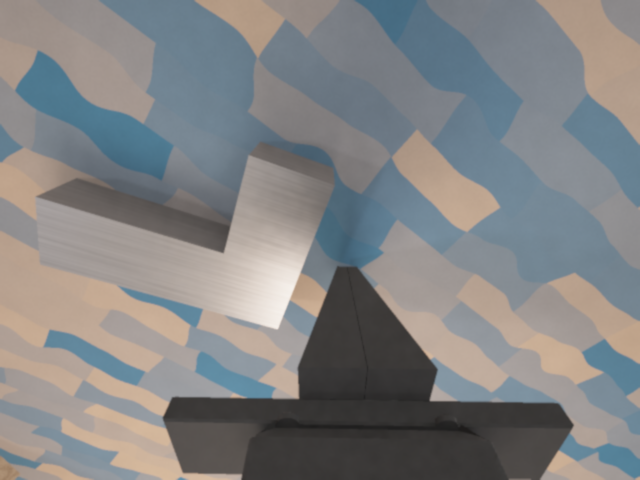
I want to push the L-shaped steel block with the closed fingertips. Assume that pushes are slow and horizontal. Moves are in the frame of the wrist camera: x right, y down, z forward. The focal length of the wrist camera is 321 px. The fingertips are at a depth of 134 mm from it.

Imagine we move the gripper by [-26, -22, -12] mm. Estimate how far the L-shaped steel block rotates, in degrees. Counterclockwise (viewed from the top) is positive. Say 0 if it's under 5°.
18

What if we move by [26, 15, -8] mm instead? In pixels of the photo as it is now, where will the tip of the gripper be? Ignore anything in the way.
[412, 317]
